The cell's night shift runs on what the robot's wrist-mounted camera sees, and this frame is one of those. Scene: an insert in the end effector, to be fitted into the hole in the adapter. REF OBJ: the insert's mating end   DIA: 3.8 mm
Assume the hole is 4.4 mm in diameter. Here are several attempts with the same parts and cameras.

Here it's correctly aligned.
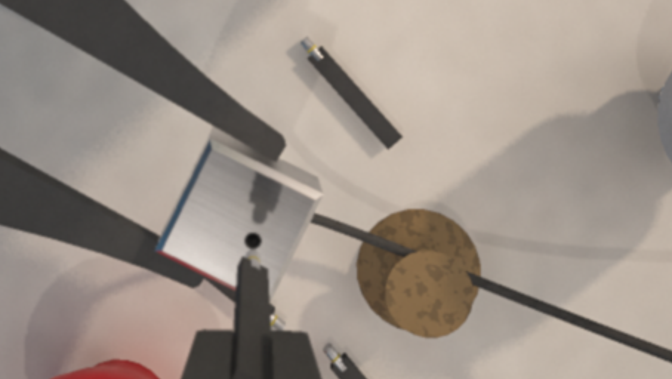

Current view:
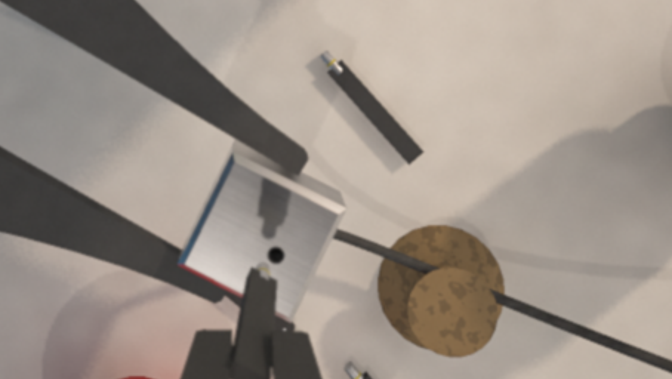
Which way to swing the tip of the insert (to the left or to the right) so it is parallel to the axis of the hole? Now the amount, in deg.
3° left

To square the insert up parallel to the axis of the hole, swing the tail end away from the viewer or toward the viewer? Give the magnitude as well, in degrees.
4° away

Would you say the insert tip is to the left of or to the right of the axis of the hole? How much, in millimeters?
3 mm left

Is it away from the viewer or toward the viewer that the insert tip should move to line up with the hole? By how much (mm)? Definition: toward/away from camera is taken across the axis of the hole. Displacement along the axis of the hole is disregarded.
0 mm

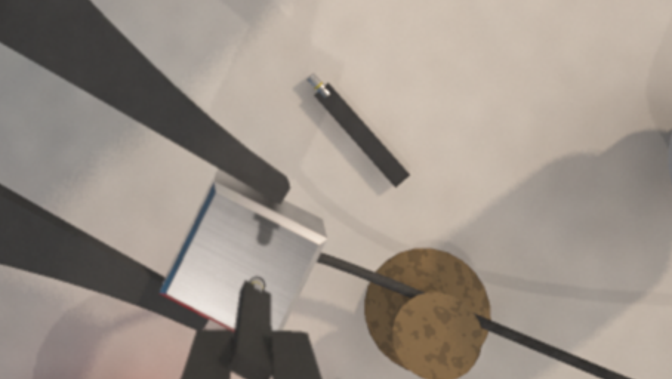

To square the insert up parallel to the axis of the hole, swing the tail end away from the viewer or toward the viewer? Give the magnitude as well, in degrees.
10° away

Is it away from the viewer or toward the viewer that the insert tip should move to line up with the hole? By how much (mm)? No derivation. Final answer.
5 mm away
